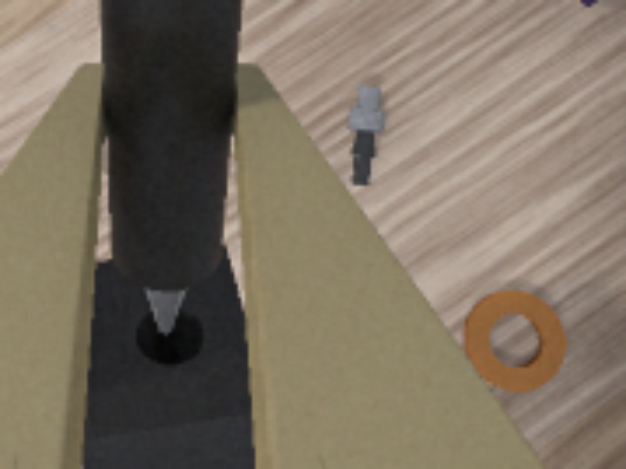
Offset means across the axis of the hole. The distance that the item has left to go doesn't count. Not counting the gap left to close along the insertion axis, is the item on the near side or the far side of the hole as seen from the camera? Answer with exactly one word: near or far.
near
